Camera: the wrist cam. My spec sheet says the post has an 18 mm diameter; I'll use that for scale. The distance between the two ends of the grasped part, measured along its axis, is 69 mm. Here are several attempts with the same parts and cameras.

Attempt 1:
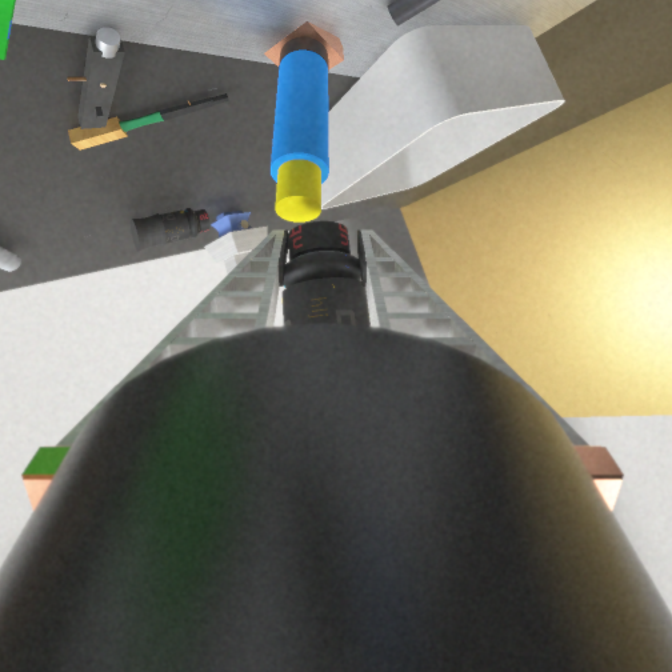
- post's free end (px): x=298, y=209

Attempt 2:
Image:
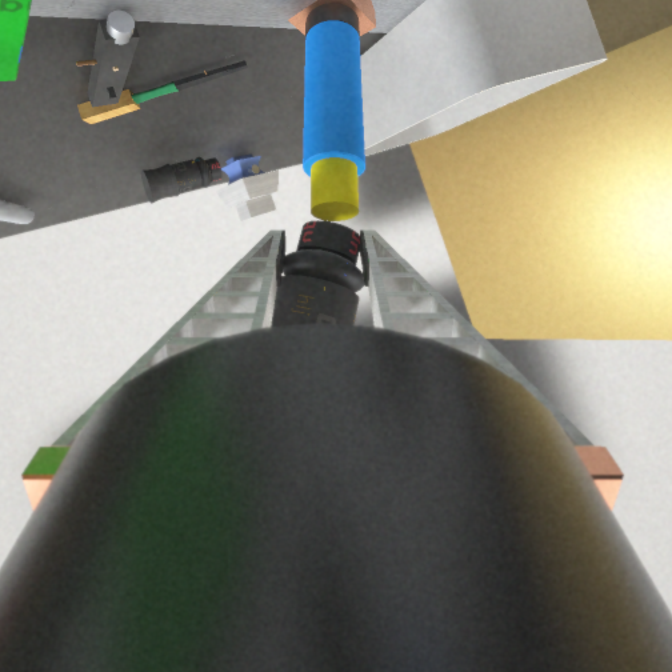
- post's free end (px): x=334, y=211

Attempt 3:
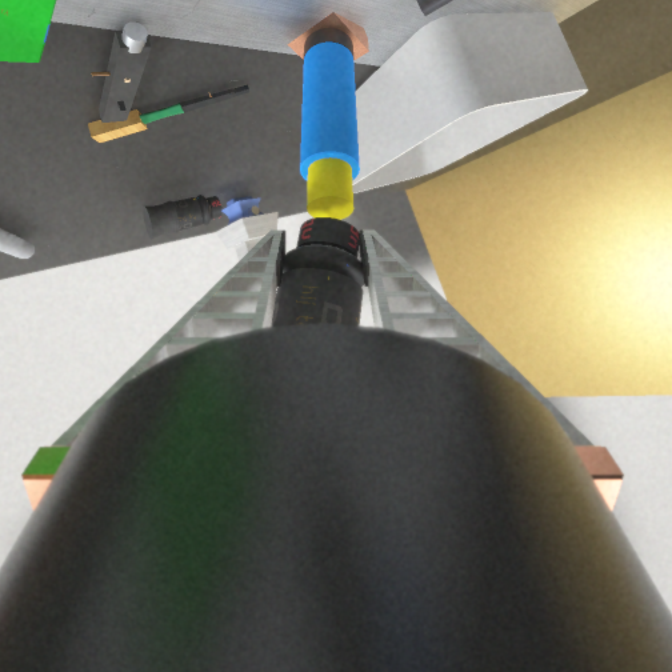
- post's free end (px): x=330, y=209

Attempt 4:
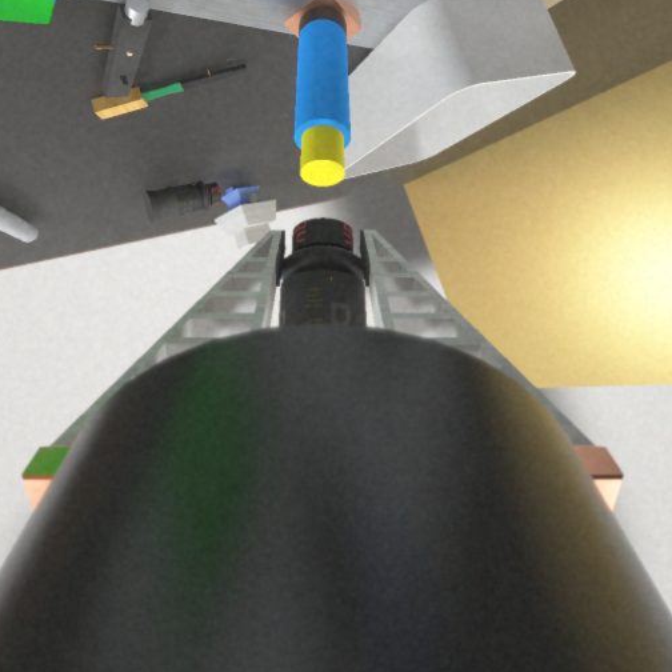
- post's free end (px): x=322, y=173

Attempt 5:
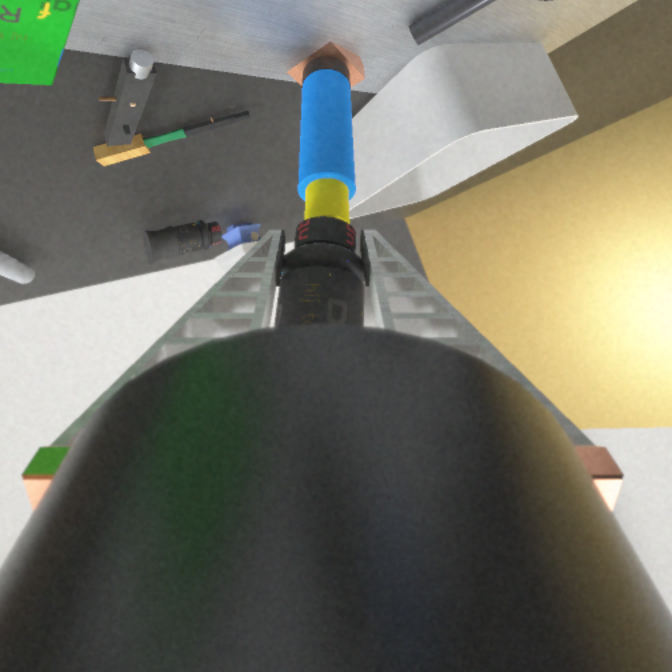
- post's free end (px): x=327, y=227

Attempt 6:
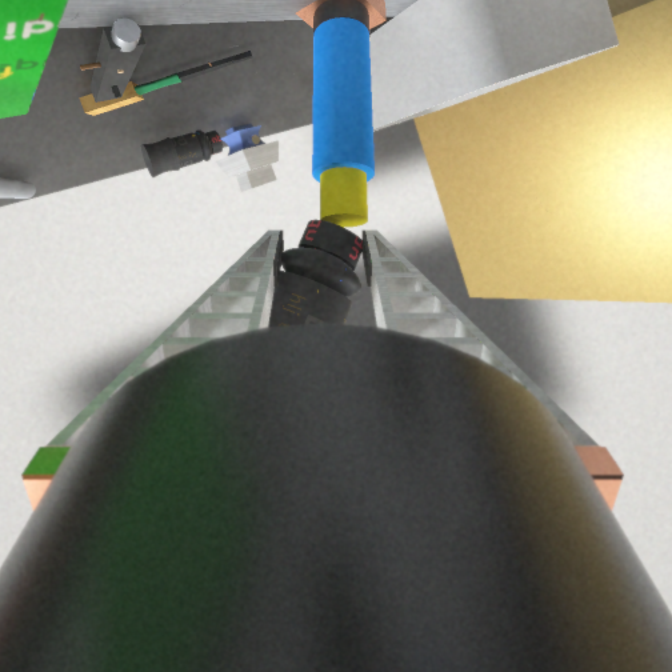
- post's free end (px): x=344, y=220

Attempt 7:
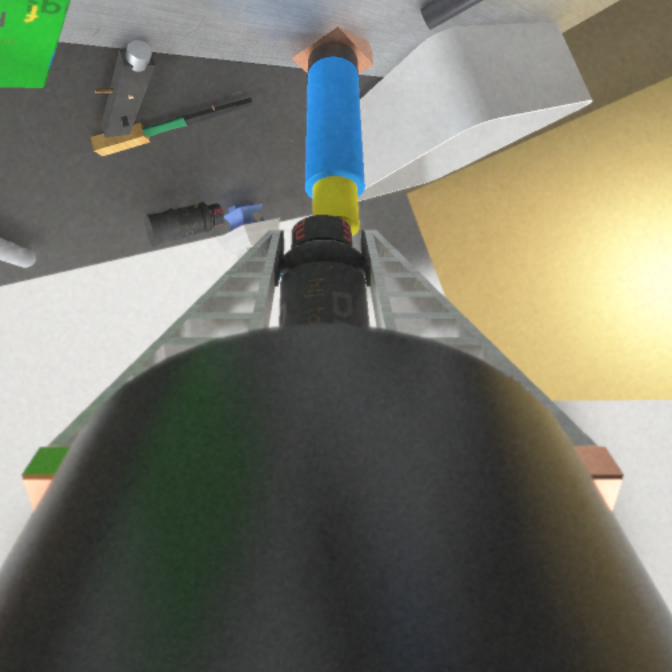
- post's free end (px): x=335, y=228
